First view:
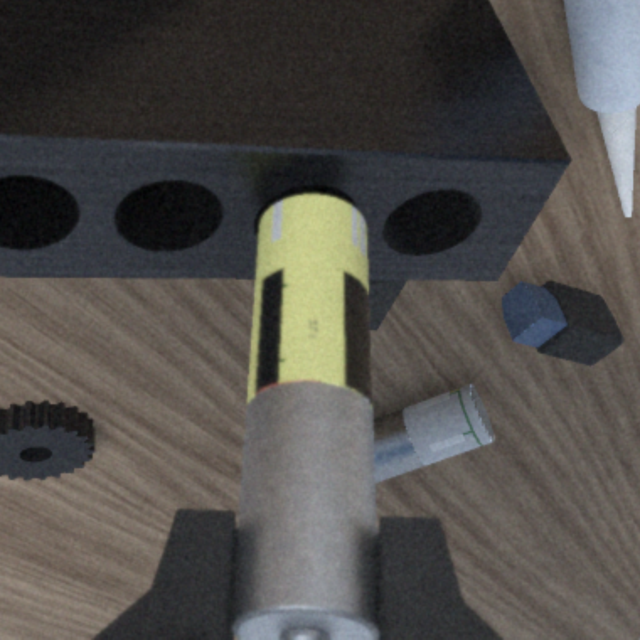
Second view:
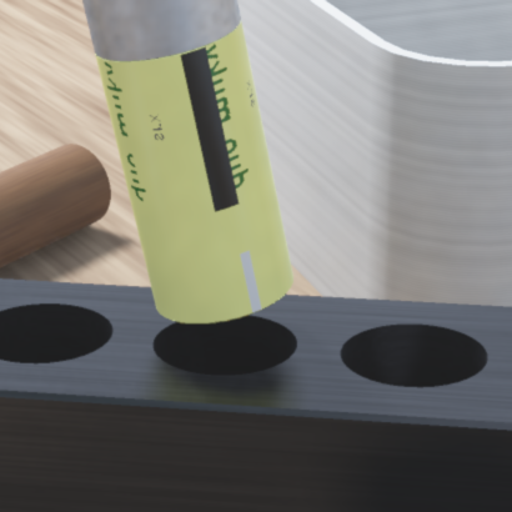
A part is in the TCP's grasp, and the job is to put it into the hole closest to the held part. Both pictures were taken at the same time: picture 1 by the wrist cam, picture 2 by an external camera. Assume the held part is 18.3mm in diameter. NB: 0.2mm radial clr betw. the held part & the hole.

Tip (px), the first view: (312, 228)
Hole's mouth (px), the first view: (305, 220)
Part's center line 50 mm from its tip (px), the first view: (307, 514)
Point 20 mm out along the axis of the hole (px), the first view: (326, 313)
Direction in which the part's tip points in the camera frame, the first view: [0.05, -0.73, 0.68]
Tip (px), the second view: (225, 293)
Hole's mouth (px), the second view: (225, 343)
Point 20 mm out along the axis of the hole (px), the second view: (223, 198)
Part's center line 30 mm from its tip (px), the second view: (176, 74)
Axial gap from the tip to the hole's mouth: 5.3 mm
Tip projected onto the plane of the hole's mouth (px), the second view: (225, 330)
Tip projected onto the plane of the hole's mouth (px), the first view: (307, 205)
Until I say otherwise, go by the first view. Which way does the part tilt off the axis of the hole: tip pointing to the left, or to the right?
Right
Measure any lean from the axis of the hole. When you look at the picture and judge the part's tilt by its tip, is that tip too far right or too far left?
The tip is too far right.
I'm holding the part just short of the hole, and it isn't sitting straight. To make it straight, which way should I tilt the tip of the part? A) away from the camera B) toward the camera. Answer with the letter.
B
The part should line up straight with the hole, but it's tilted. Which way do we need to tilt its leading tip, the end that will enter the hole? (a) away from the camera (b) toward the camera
b
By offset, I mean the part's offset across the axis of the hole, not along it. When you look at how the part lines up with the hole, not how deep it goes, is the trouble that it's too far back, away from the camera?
No
